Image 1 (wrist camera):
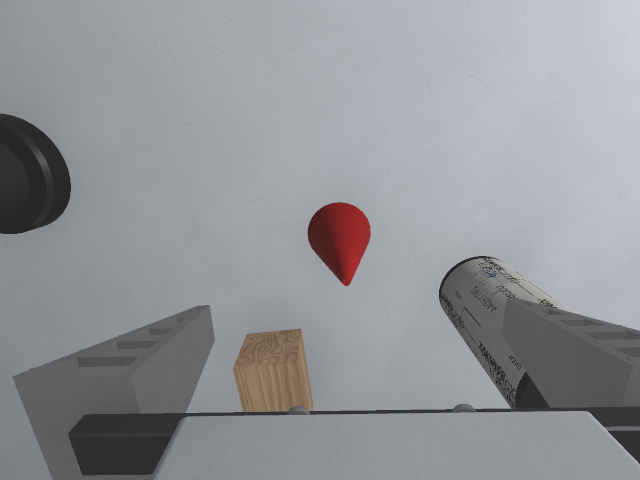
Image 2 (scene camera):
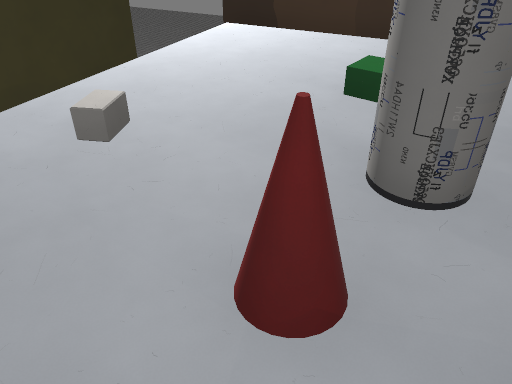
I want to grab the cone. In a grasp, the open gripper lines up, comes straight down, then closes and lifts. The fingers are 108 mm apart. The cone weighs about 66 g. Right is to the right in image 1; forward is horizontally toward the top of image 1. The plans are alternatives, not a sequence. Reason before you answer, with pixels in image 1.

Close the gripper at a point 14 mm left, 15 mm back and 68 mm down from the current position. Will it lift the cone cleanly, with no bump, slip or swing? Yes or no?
Open fingertips: (229, 282) and (412, 277)
Their height above the table: 82 mm
Way in: clear.
The fingers overlap it by 12 mm from their tips.
Width at the pads: 12 mm
Once gripped, the pads press on it about 15° from head-on.
Weight: about 66 g
Center of mass: (340, 243), 0 mm horizontally from the middle of where it's gripped
The pads can hold that.
Answer: Yes

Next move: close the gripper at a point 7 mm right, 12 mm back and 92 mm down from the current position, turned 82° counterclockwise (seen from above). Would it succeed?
Open fingertips: (341, 330) and (366, 177)
Their height above the table: 58 mm
Way in: clear.
The fingers overlap it by 36 mm from their tips.
Width at the pads: 22 mm
Once gripped, the pads press on it about 15° from head-on.
Weight: about 66 g
Center of mass: (340, 243), 5 mm horizontally from the middle of where it's gripped
The pads can hold that.
Answer: Yes.

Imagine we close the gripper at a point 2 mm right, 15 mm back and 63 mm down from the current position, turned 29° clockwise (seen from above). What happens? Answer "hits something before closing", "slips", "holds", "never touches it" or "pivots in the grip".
Open fingertips: (262, 242) and (427, 321)
Their height above the table: 86 mm
Way in: clear.
The fingers overlap it by 8 mm from their tips.
Width at the pads: 8 mm
Once gripped, the pads press on it about 15° from head-on.
Weight: about 66 g
Center of mass: (340, 243), 0 mm horizontally from the middle of where it's gripped
The pads can hold that.
Answer: holds

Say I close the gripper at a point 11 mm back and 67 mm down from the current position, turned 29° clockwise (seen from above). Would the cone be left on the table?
Open fingertips: (260, 234) and (424, 312)
Their height above the table: 83 mm
Way in: clear.
The fingers overlap it by 11 mm from their tips.
Width at the pads: 10 mm
Once gripped, the pads press on it about 15° from head-on.
Weight: about 66 g
Center of mass: (340, 243), 0 mm horizontally from the middle of where it's gripped
The pads can hold that.
Answer: No.

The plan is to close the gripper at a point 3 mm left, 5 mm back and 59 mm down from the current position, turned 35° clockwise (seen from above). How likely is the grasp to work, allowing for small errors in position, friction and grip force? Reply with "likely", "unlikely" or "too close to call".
Open fingertips: (256, 217) and (419, 316)
Their height above the table: 91 mm
Way in: clear.
The fingers overlap it by 4 mm from their tips.
Width at the pads: 6 mm
Once gripped, the pads press on it about 15° from head-on.
Weight: about 66 g
Center of mass: (340, 243), 1 mm horizontally from the middle of where it's gripped
The pads can hold that.
Answer: likely

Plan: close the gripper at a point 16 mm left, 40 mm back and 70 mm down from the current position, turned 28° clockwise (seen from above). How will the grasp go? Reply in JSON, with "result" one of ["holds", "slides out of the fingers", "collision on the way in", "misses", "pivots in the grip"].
Open fingertips: (236, 279) and (393, 349)
Their height above the table: 80 mm
Way in: clear.
Between the pads: nothing. They close 20 mm to the side of it.
Answer: {"result": "misses"}
